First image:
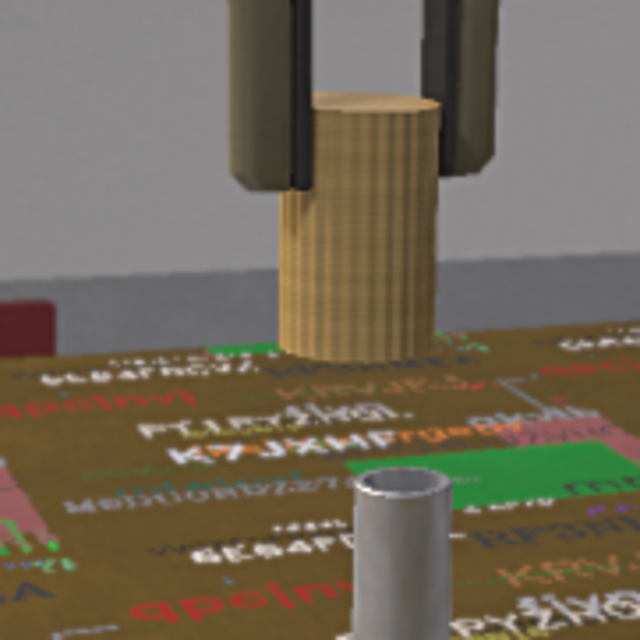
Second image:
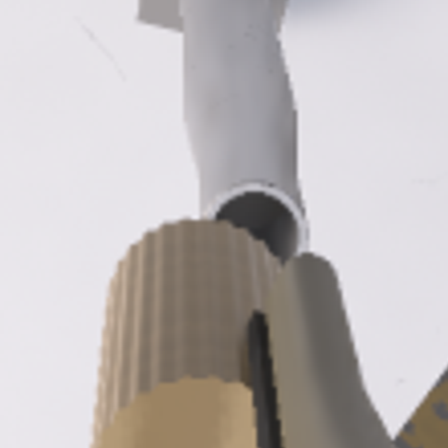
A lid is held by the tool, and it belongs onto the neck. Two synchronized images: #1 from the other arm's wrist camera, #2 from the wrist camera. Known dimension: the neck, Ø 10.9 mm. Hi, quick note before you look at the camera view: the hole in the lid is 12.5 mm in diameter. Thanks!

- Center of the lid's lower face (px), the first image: [357, 344]
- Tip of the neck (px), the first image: [403, 480]
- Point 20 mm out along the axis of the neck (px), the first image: [406, 306]
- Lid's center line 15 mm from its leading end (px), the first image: [358, 211]
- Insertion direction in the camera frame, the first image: [-0.05, 0.96, 0.27]
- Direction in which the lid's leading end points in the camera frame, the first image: [-0.05, 0.96, 0.27]
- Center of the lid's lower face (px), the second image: [199, 310]
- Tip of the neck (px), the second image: [255, 235]
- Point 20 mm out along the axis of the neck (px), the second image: [267, 335]
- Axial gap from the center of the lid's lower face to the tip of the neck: 15.0 mm
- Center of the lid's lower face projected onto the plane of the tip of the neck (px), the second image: [197, 237]
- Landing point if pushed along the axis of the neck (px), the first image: [355, 474]
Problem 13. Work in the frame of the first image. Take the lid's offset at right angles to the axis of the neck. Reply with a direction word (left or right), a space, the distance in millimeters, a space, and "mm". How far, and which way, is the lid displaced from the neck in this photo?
left 5.4 mm
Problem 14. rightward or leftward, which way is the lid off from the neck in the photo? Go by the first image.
leftward
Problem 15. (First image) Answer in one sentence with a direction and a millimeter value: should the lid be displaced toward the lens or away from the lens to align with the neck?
It should be displaced 2.3 mm toward the lens.
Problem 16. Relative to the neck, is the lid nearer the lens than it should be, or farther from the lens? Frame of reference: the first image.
Farther
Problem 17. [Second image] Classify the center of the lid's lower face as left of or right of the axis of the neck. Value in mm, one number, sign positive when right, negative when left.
-5.8
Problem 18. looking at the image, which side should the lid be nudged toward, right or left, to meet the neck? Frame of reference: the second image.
right
